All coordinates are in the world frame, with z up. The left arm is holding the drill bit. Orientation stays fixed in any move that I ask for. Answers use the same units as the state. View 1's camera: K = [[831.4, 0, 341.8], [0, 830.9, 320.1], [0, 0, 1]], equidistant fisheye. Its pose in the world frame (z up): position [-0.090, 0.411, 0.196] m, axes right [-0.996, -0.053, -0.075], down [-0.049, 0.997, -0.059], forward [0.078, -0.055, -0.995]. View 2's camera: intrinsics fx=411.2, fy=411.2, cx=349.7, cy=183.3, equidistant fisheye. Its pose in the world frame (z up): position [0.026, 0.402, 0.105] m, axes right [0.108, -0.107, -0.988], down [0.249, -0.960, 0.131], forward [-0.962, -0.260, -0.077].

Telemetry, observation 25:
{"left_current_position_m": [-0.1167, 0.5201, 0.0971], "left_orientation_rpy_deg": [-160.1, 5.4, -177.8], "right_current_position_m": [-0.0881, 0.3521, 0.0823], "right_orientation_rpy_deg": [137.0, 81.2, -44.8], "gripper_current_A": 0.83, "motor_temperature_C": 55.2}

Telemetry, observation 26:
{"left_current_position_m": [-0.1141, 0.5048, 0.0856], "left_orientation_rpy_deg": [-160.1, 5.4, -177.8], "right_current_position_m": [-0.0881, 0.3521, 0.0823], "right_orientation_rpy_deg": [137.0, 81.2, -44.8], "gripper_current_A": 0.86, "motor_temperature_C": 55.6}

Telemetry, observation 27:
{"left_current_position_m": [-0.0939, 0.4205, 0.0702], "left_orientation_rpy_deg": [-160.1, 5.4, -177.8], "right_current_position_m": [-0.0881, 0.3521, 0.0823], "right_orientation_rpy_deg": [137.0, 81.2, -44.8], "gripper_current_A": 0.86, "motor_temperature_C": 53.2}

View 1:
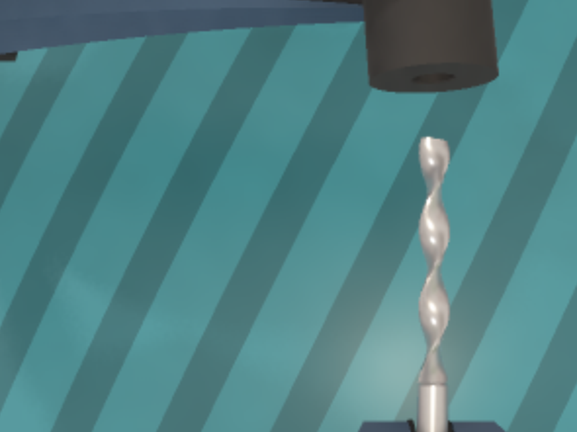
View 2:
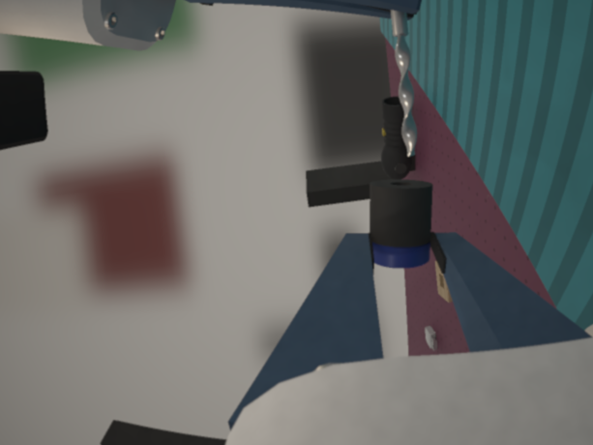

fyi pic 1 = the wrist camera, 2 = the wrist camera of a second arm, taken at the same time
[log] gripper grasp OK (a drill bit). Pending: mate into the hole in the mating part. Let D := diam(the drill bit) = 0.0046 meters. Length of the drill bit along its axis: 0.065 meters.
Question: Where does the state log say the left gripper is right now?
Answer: [-0.0939, 0.4205, 0.0702]
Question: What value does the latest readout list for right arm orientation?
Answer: [137.0, 81.2, -44.8]
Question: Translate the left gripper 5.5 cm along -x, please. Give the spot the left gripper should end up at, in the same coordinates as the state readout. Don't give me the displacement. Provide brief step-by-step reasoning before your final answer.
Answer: Now at [-0.0939, 0.4205, 0.0702]
Move by [-0.0550, 0.0000, 0.0000]
x: -0.0939 - 0.0550 = -0.1489
y: 0.4205 + 0.0000 = 0.4205
z: 0.0702 + 0.0000 = 0.0702
Answer: [-0.1489, 0.4205, 0.0702]
